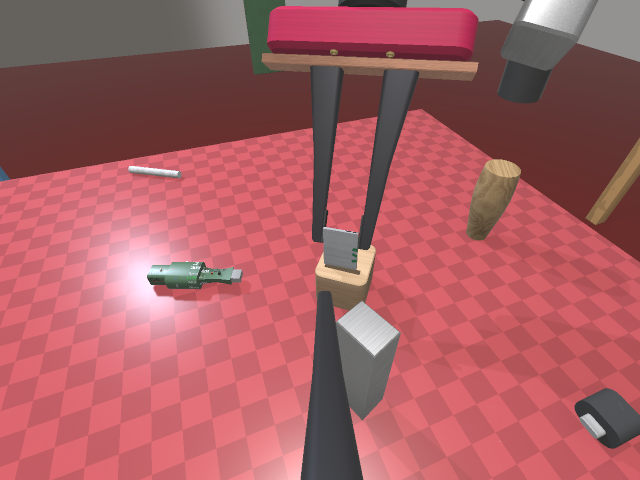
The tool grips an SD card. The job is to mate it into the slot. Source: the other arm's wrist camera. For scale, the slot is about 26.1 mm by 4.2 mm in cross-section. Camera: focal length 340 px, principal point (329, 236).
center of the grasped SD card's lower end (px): (340, 266)
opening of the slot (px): (342, 268)
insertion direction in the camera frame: [0.00, 0.73, 0.69]
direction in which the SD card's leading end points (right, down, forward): [0.01, 0.79, 0.61]
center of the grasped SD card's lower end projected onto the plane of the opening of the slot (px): (340, 267)
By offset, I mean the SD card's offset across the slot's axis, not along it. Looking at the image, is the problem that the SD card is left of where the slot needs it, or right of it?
It's left of it.
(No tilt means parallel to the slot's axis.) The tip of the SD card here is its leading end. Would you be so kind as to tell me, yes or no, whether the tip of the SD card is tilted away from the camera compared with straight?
No
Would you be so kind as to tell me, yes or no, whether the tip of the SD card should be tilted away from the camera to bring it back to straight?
Yes
